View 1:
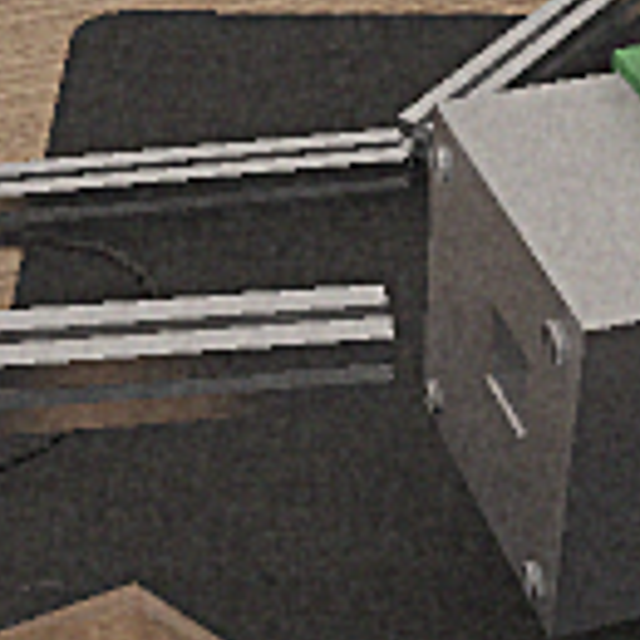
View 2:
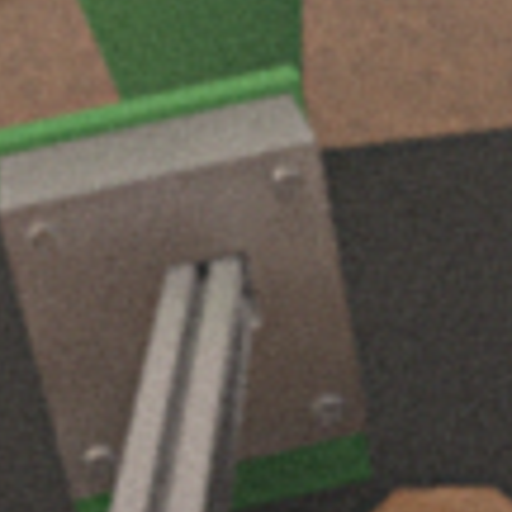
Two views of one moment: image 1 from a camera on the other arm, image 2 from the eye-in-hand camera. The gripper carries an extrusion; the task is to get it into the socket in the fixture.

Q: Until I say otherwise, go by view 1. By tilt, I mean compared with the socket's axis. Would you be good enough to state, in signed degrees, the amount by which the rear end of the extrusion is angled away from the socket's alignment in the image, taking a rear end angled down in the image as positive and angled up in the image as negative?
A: -7°
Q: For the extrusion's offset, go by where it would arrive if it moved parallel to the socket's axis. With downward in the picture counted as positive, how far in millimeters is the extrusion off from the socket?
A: -5.8 mm
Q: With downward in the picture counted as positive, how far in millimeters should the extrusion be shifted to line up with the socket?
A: +5.8 mm
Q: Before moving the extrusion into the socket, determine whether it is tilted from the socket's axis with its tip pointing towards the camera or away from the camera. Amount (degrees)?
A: 8° towards
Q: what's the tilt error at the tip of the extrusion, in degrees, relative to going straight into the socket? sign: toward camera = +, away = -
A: +8°
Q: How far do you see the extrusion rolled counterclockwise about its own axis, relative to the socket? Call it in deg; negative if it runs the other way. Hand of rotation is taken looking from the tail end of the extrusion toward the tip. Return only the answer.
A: 1
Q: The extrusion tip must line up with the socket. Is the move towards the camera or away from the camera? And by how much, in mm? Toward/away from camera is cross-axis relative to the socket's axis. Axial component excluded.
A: 4.0 mm away
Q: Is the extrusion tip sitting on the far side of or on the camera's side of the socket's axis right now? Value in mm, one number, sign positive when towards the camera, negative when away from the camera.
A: 4.0
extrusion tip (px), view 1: [387, 344]
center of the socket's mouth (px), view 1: [506, 369]
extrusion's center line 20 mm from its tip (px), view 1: [216, 357]
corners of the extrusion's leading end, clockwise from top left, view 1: [382, 284], [394, 336], [393, 404], [381, 351]
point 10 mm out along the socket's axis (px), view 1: [429, 385]
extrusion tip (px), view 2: [210, 294]
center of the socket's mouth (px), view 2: [214, 296]
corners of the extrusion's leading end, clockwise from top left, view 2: [168, 268], [238, 257], [252, 320], [183, 331]
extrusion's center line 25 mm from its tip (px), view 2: [196, 376]
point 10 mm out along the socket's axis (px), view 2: [221, 323]
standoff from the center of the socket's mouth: 15.1 mm
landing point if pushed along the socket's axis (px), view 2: [199, 256]
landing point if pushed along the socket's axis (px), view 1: [507, 320]
